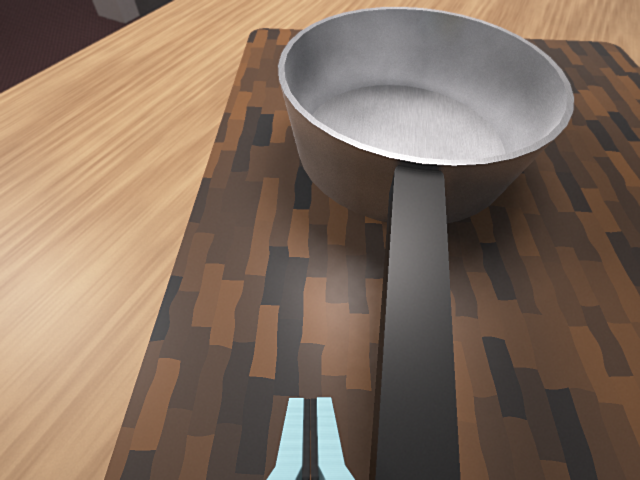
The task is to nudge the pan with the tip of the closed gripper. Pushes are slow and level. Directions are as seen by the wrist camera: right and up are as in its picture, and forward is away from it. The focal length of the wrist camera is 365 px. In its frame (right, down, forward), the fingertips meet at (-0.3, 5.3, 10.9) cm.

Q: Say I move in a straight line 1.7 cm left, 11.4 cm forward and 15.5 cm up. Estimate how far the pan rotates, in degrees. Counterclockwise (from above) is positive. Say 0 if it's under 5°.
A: -17

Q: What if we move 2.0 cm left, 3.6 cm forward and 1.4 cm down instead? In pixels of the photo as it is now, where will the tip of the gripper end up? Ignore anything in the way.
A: (263, 408)

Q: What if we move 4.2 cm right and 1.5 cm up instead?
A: (450, 368)
